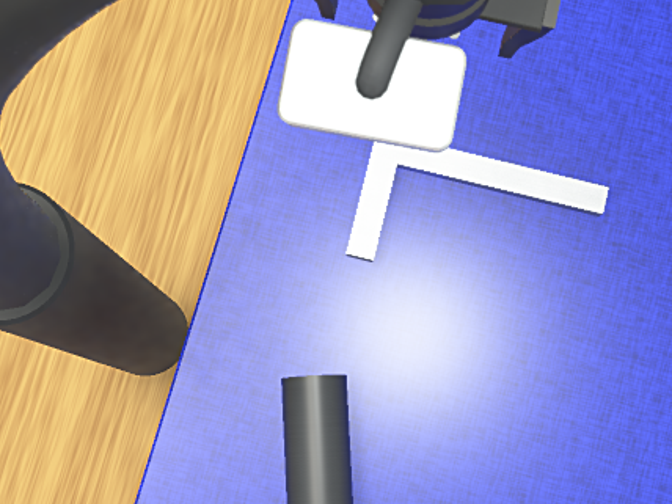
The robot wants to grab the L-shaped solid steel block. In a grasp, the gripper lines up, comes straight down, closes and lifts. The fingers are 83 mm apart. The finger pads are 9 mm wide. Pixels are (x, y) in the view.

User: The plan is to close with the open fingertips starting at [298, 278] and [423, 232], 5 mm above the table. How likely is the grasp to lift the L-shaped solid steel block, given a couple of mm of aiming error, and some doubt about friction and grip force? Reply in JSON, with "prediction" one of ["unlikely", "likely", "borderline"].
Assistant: {"prediction": "borderline"}
